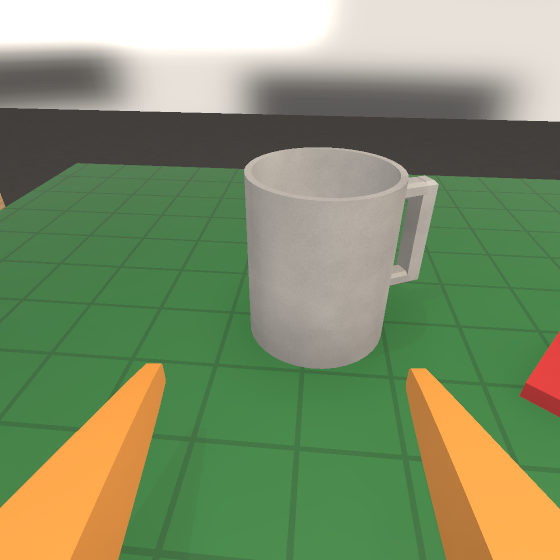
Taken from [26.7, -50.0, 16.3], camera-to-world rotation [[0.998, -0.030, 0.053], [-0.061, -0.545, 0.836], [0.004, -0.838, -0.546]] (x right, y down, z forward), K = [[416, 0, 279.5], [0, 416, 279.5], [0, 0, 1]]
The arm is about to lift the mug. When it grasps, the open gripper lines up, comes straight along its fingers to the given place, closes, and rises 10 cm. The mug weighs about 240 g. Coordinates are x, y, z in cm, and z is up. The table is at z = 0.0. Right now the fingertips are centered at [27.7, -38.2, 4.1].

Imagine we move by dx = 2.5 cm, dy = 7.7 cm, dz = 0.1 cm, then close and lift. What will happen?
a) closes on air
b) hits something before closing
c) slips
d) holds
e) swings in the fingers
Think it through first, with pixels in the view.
Open fingertips: [233, 268] and [408, 271]
Their height above the table: 4.2 cm
Way in: clear.
The fingers overlap it by 3.4 cm from their tips.
Width at the pads: 7.7 cm
Once gripped, the pads press on it about 10° from head-on.
Weight: about 240 g
Center of mass: [328, 263]
The pads can hold that.
Answer: d

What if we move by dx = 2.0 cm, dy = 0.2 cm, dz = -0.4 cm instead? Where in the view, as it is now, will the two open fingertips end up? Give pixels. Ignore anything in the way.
[216, 373] and [452, 377]

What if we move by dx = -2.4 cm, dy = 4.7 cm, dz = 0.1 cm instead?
[129, 302] and [327, 305]

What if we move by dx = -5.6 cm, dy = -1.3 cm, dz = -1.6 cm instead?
[18, 432] and [268, 438]

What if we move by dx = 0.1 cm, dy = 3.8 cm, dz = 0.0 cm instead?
[179, 313] and [384, 317]
